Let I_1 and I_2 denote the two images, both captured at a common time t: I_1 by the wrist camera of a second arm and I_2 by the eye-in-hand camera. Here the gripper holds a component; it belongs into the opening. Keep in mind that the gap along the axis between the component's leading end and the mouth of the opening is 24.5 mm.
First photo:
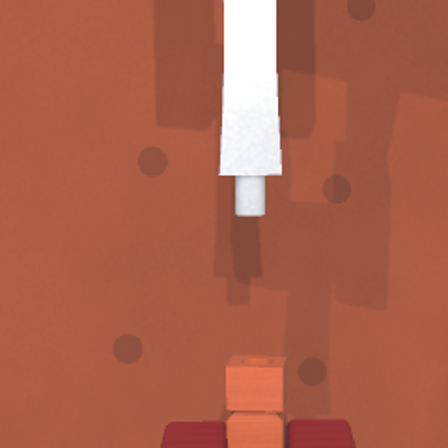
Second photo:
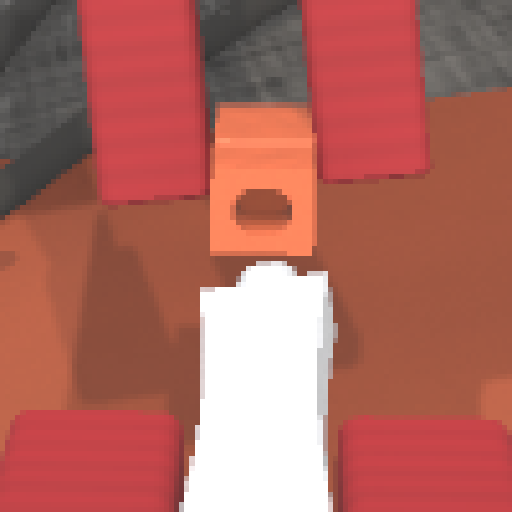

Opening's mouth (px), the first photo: [256, 361]
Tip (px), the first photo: [250, 214]
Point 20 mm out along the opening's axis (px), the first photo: [255, 241]
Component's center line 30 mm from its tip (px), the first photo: [249, 19]
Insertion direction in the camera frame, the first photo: [0.01, 0.99, 0.16]
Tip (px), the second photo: [268, 283]
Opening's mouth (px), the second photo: [262, 211]
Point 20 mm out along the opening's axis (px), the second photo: [260, 285]
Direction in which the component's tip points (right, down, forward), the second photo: [0.01, -0.25, 0.97]
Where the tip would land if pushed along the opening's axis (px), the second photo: [270, 192]
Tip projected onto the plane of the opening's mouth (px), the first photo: [251, 363]
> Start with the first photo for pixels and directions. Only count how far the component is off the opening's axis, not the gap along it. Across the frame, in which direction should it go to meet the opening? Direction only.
right
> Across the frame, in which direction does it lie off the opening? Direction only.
left
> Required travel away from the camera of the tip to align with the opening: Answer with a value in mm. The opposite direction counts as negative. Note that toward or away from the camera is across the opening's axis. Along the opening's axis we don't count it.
2
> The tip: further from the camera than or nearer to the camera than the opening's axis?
Nearer
